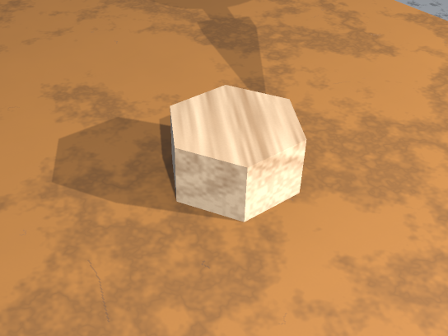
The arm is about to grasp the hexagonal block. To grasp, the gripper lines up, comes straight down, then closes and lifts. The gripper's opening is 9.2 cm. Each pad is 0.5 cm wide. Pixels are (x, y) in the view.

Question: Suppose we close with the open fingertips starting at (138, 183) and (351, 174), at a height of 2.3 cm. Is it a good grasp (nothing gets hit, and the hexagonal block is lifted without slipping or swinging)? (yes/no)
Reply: no
